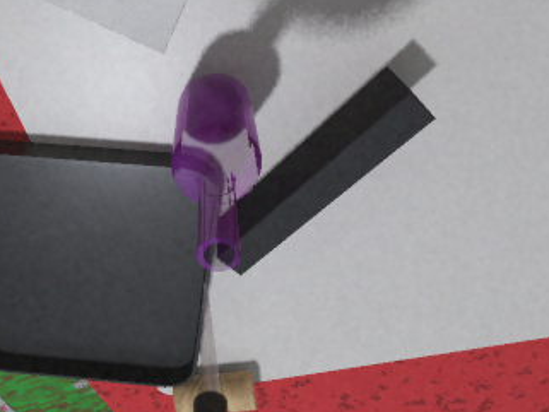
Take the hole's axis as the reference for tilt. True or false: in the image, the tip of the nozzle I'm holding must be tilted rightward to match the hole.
True
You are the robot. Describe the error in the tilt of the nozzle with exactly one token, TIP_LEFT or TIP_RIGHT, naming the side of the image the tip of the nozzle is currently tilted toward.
TIP_LEFT
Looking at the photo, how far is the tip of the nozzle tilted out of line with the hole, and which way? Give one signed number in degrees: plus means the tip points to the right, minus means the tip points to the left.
-2°
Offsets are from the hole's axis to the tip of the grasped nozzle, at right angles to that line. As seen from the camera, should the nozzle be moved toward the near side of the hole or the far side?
near
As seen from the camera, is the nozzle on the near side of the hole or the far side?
far
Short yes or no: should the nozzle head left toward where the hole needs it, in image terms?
No
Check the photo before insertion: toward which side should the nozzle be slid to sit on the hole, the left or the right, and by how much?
The right, 4 mm
